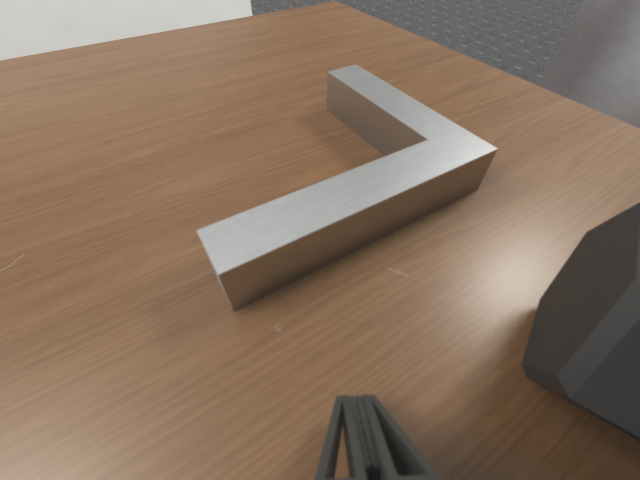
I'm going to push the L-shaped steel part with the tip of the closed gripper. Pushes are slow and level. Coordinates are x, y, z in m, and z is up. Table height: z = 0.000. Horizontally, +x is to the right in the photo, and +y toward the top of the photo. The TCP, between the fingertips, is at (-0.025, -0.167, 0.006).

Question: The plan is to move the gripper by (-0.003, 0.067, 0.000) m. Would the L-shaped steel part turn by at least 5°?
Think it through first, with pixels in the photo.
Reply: The push goes from (355, 406) to (334, 219).
In the photo, it goes mostly up.
The center of mass is at (372, 164). Projected to the push's height, it's at (371, 173).
The push's line passes left of the center of mass.
Pushing up, left of the center of mass, turns it clockwise.
Answer: Yes
